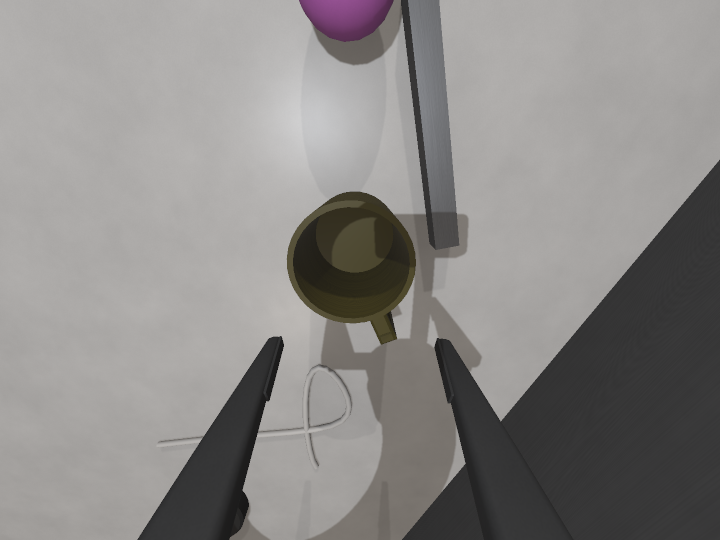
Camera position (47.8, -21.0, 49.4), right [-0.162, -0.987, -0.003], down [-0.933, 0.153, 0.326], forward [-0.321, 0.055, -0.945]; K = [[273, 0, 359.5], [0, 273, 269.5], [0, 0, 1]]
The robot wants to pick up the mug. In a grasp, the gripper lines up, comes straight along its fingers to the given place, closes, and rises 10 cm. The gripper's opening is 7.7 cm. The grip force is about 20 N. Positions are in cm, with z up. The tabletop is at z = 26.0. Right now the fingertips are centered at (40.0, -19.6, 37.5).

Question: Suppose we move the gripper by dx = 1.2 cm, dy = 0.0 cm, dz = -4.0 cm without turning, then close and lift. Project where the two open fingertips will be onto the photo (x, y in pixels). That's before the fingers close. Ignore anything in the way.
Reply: (295, 288) and (417, 289)

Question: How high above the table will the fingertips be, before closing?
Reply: 7.5 cm

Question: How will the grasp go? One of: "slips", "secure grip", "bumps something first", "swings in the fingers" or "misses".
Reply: secure grip
